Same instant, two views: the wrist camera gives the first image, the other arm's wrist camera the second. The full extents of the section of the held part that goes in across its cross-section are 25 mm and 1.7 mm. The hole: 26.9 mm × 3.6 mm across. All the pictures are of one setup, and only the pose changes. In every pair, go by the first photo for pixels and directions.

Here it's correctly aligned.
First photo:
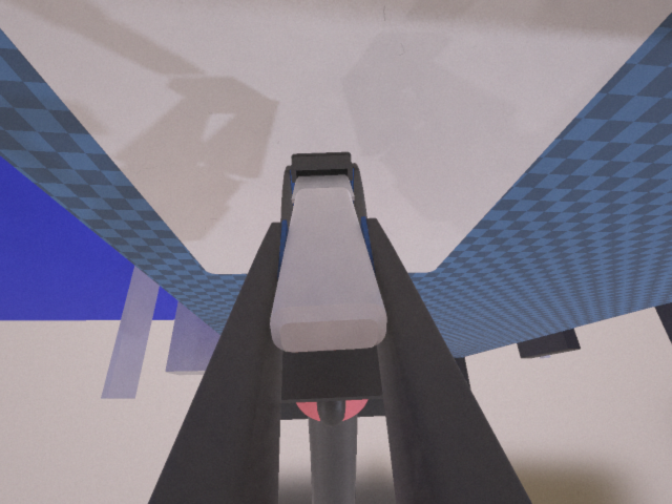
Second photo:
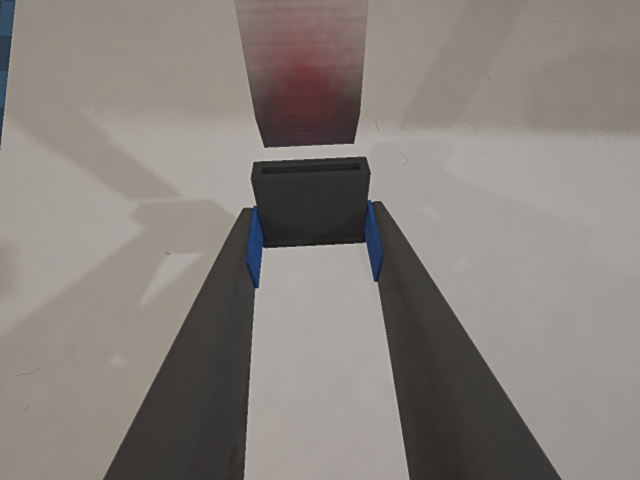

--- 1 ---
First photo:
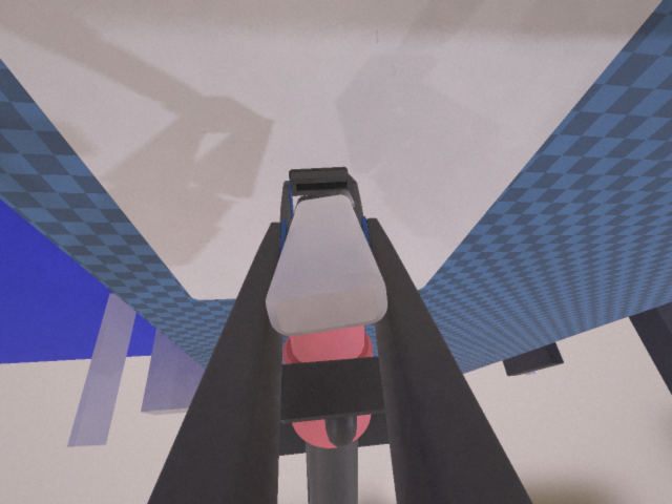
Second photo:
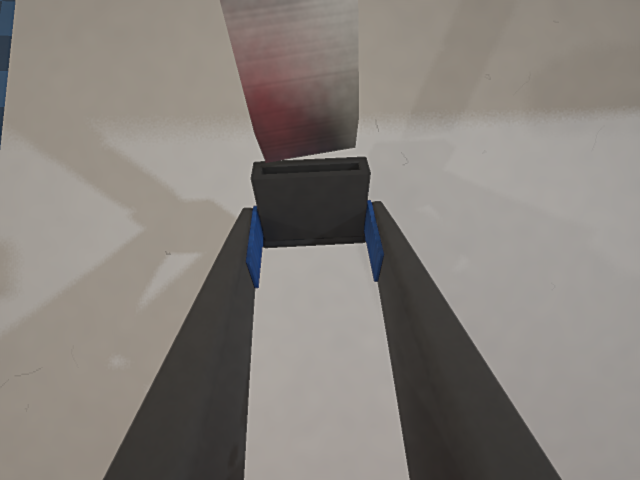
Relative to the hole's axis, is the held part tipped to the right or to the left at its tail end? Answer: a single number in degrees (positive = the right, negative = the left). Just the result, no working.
-4
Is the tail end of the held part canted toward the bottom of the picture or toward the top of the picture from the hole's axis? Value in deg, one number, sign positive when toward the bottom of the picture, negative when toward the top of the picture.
-2
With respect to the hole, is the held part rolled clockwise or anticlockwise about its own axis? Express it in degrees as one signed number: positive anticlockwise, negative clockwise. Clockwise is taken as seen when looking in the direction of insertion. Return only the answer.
6
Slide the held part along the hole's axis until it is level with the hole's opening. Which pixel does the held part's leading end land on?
[322, 191]
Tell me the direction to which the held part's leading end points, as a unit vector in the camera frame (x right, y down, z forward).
[-0.04, -0.35, 0.94]

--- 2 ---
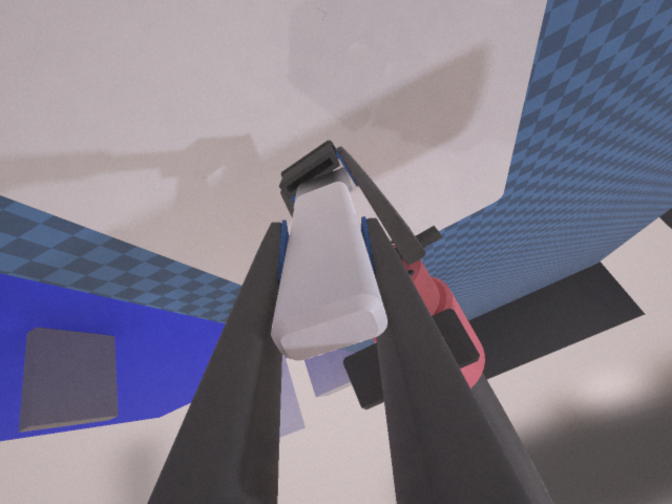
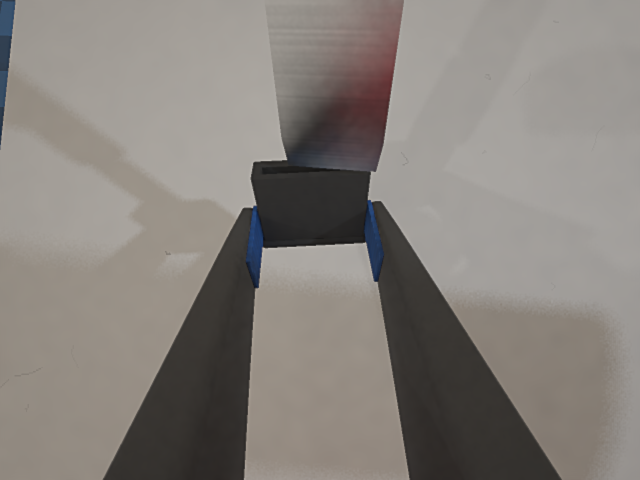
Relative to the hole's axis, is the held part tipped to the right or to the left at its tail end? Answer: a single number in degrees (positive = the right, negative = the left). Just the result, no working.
0
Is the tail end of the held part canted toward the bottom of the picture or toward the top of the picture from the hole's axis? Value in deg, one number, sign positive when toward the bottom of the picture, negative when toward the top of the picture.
0
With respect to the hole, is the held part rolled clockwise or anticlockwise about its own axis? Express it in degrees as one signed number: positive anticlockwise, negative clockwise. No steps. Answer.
-12
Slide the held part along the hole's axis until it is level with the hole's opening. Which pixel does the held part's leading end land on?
[321, 175]
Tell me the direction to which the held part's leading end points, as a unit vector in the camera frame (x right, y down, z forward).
[-0.05, -0.46, 0.89]

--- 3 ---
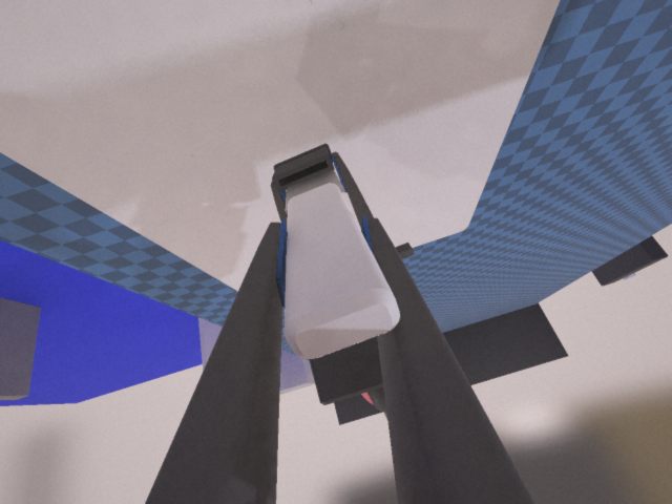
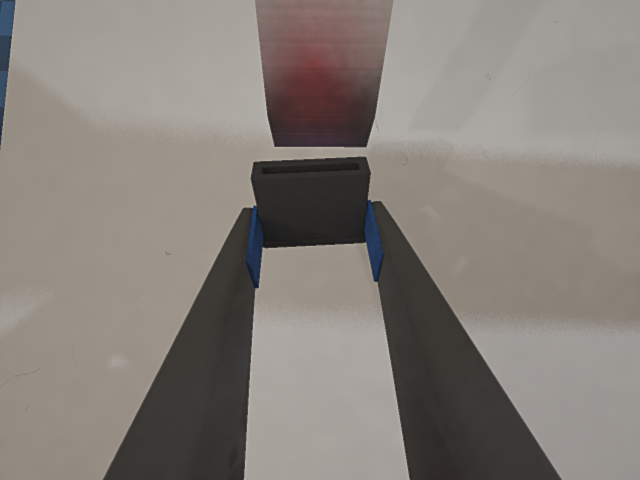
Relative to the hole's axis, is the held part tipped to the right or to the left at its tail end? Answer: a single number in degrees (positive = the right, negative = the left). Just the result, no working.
2
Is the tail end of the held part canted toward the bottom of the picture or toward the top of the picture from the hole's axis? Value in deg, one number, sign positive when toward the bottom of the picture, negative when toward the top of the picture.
0
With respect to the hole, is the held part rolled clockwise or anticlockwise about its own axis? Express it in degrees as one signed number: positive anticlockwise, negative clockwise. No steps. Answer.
-1
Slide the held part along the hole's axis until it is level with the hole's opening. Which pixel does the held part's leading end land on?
[309, 175]
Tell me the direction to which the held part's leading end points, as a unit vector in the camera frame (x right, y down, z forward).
[-0.13, -0.44, 0.89]

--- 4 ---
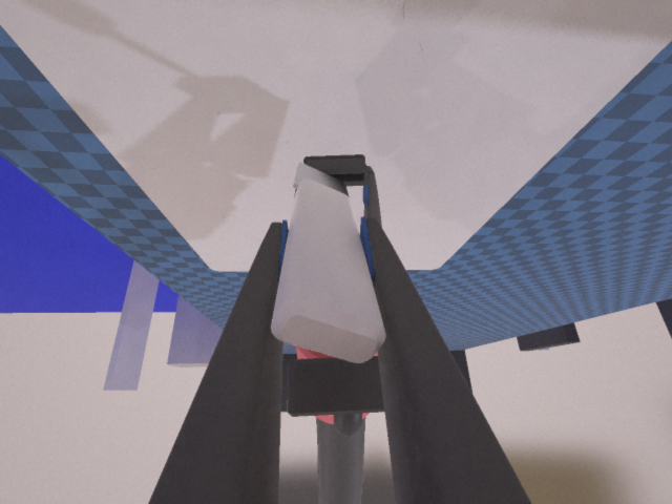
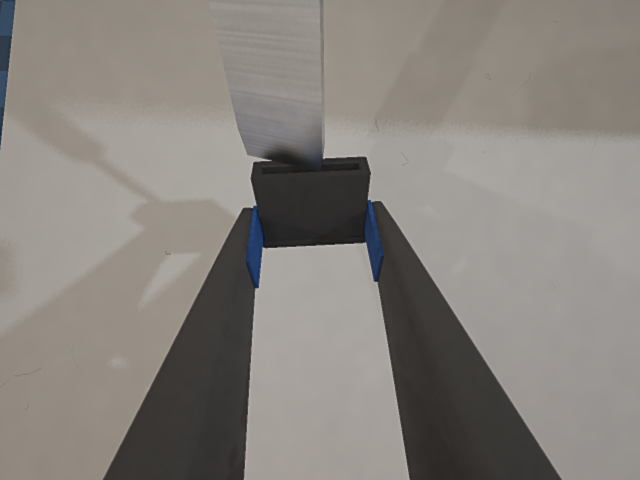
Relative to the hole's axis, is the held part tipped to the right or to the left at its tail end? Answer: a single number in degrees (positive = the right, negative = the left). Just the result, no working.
0
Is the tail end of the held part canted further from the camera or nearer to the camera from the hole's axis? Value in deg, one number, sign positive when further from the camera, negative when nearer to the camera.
0
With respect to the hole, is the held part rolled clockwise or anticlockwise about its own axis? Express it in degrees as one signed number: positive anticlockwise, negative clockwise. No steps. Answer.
-26
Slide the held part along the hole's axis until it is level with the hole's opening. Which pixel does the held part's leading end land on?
[321, 172]
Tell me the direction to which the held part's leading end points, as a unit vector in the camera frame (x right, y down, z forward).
[-0.05, -0.48, 0.87]

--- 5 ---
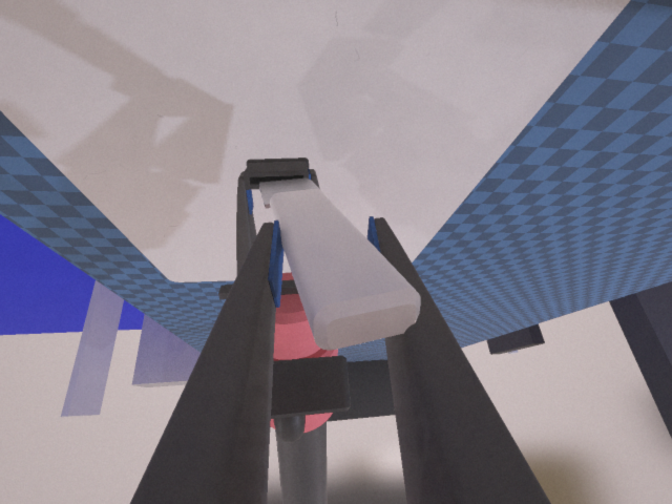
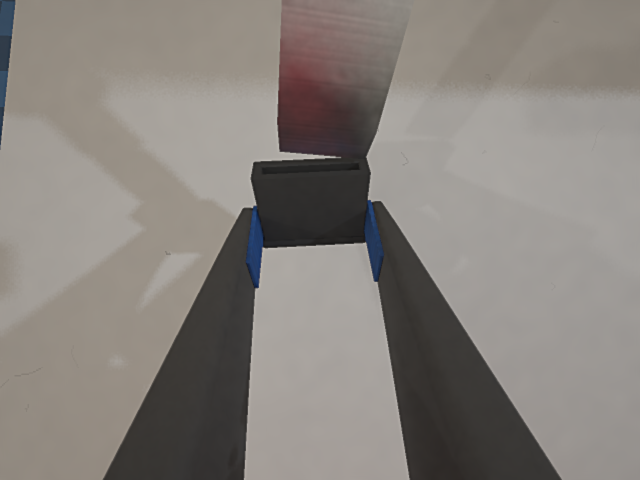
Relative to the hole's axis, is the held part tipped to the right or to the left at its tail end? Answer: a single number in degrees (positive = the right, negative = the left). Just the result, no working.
9
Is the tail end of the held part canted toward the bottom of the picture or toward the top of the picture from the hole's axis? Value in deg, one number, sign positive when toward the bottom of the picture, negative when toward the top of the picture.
-1
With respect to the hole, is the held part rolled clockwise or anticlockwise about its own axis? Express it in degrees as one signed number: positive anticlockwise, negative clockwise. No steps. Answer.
1
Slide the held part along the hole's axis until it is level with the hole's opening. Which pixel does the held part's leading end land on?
[283, 179]
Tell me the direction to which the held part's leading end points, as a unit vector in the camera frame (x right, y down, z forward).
[-0.28, -0.42, 0.86]
